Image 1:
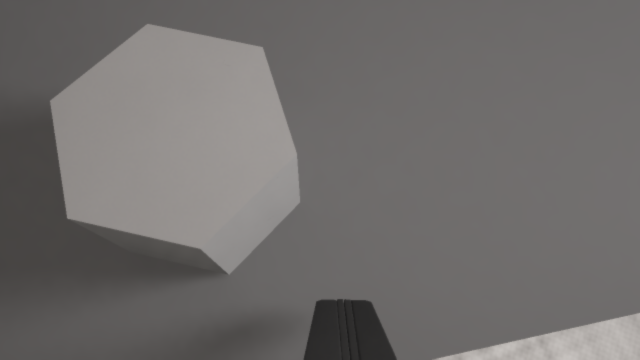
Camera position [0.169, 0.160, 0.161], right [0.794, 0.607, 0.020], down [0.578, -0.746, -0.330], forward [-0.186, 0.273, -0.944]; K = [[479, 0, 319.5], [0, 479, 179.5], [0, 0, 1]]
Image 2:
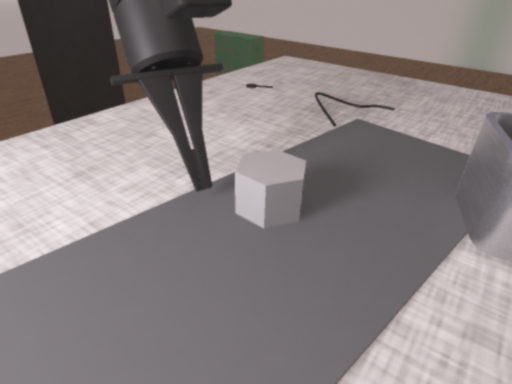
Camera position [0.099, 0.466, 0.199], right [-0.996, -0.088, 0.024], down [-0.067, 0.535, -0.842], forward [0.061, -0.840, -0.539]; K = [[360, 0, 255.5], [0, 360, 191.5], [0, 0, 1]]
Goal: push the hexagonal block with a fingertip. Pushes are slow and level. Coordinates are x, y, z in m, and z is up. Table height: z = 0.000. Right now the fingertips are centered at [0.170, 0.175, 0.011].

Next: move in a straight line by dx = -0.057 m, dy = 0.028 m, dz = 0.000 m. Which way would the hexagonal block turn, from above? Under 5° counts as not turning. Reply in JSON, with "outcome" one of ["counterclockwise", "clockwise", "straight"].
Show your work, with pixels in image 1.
The push goes from [343, 305] to [258, 136].
In image 1, it goes mostly up.
The center of mass is at [191, 158]. Projected to the push's height, it's at [199, 170].
The push's line passes right of the center of mass.
Pushing up, right of the center of mass, turns it counterclockwise.
Answer: {"outcome": "counterclockwise"}

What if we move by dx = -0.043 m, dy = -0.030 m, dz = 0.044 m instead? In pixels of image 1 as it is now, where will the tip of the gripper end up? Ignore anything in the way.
[118, 278]

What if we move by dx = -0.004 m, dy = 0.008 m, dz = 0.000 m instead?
[348, 278]

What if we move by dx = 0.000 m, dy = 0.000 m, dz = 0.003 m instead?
[344, 304]
